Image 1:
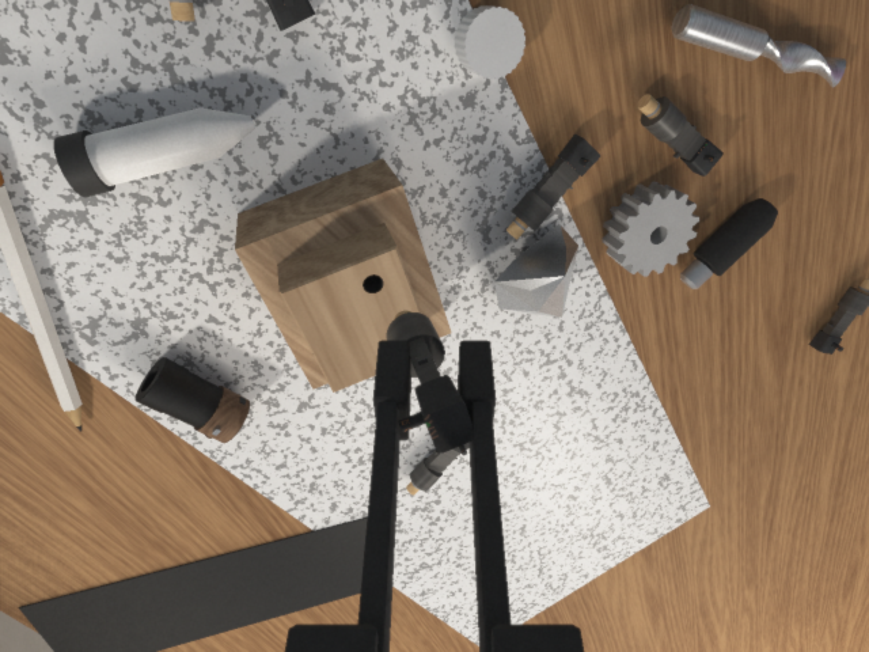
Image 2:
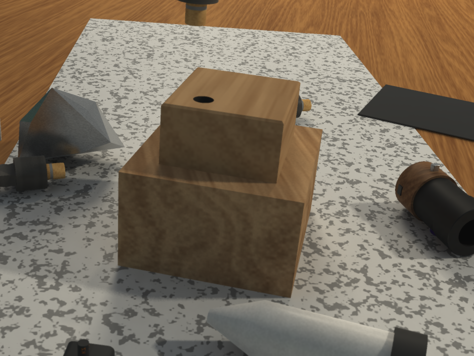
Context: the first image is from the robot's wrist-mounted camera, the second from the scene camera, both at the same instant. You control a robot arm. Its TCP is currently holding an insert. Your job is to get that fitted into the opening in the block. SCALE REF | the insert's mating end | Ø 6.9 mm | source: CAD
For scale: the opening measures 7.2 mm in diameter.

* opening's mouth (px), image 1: (373, 284)
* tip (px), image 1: (404, 319)
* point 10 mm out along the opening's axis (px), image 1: (378, 297)
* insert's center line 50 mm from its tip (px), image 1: (450, 427)
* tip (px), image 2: (195, 23)
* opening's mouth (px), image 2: (203, 99)
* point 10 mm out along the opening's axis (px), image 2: (205, 71)
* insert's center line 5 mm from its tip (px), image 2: (196, 8)
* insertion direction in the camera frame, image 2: [-0.08, 0.90, 0.44]
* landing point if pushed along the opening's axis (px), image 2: (191, 95)
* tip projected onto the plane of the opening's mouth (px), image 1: (388, 283)

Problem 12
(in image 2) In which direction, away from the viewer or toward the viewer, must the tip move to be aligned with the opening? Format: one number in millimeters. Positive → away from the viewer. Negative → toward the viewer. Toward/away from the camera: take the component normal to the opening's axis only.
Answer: -3.0

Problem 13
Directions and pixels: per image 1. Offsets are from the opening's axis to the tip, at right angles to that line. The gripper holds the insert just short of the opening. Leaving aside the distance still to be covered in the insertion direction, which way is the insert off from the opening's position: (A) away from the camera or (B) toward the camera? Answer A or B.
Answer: A
